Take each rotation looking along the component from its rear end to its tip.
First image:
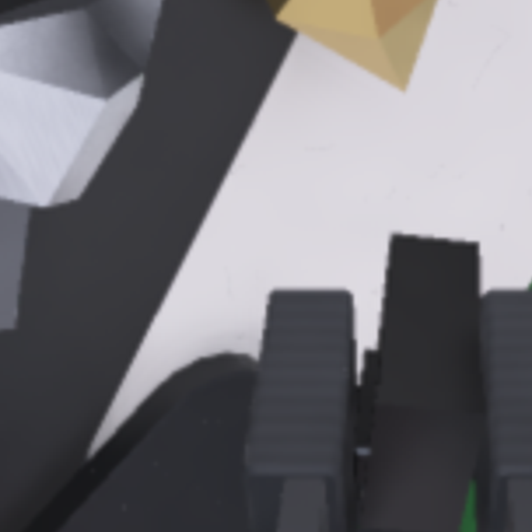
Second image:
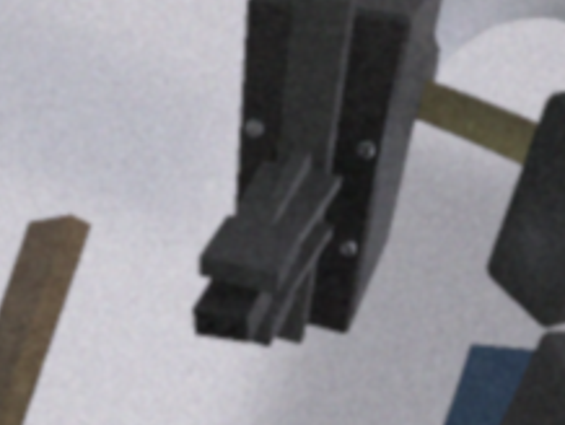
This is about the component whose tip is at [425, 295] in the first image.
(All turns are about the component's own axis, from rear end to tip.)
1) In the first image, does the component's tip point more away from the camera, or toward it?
away

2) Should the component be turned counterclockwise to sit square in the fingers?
yes

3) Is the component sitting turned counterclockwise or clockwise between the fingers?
clockwise

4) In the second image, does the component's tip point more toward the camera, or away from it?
toward
